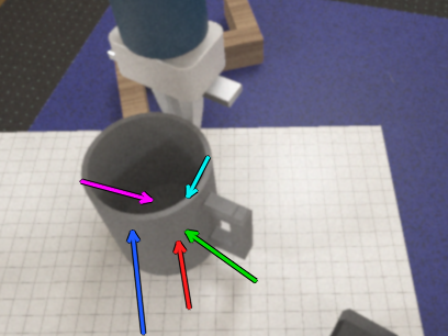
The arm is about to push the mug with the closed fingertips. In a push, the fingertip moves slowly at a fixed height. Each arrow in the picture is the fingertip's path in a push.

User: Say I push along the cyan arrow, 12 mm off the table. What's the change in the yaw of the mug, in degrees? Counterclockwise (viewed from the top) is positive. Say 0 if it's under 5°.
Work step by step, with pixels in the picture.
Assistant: The push goes from (207, 157) to (188, 196).
In the picture, it goes mostly down.
The center of mass is at (169, 206). Projected to the push's height, it's at (174, 222).
The push's line passes through the center of mass.
Pushing down, through the center of mass, slides it with almost no turn.
Answer: 0
